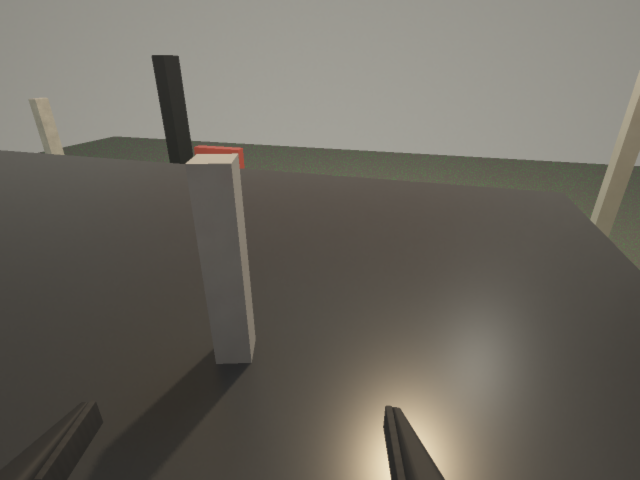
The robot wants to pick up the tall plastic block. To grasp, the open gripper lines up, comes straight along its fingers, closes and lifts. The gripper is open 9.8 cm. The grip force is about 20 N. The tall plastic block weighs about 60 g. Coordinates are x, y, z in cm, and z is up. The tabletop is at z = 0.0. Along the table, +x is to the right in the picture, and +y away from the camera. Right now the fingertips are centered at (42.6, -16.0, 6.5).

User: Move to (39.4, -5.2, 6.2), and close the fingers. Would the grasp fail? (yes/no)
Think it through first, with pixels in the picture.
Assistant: Open fingertips: (144, 265) and (303, 267)
Their height above the table: 6.2 cm
Way in: clear.
The fingers overlap it by 1.7 cm from their tips.
Width at the pads: 2.2 cm
Once gripped, the pads press on it head-on.
Weight: about 60 g
Center of mass: (226, 266)
The pads can hold that.
Answer: no
